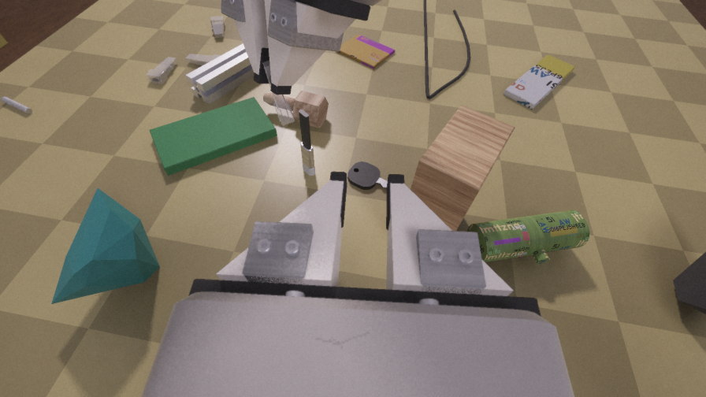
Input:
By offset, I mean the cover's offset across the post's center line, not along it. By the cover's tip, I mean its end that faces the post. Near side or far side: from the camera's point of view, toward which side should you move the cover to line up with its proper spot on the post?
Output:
Far side

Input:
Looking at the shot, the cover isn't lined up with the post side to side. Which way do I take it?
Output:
Right

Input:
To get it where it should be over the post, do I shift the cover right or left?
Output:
right

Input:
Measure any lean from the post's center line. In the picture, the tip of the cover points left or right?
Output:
right

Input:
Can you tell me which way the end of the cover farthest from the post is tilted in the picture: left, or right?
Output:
Left

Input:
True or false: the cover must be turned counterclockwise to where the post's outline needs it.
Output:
True

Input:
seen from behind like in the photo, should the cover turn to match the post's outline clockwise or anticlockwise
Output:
anticlockwise

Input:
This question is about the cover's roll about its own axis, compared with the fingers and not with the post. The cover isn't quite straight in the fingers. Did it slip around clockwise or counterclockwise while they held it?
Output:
It slipped around clockwise, 21.7 degrees.

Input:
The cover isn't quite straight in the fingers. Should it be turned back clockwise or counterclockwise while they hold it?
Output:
It should be turned back counterclockwise, 21.7 degrees.

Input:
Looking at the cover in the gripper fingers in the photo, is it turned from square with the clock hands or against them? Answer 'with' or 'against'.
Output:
with

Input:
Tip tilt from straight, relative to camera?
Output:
12.2° toward the camera.

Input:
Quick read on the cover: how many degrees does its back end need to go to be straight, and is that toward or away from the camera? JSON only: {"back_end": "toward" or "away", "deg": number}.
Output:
{"back_end": "toward", "deg": 12.2}

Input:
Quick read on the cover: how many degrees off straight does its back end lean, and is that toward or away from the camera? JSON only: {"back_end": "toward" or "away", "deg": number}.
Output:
{"back_end": "away", "deg": 12.2}
